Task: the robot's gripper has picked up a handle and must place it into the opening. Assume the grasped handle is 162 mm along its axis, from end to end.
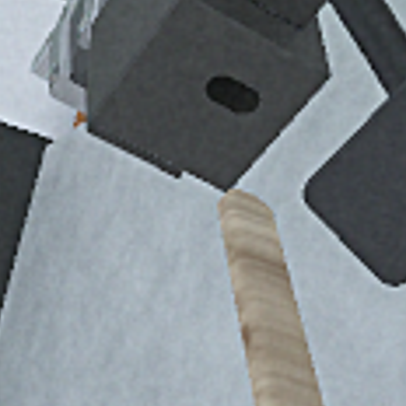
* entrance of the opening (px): (232, 94)
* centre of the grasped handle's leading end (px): (242, 198)
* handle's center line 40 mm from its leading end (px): (277, 350)
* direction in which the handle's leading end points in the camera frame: [0.01, -0.57, 0.82]
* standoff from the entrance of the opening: 30 mm
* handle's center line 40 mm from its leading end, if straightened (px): (262, 381)
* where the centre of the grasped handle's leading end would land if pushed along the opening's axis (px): (230, 94)

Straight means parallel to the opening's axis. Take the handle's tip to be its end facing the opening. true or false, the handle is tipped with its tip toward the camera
false

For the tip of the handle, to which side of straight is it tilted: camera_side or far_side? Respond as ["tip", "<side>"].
["tip", "far_side"]

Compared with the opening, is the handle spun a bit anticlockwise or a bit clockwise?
anticlockwise

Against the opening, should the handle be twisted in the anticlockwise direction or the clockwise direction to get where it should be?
clockwise

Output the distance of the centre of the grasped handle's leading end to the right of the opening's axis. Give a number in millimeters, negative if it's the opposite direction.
0

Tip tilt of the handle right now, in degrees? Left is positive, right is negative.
+3°

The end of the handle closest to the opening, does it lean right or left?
It leans left.
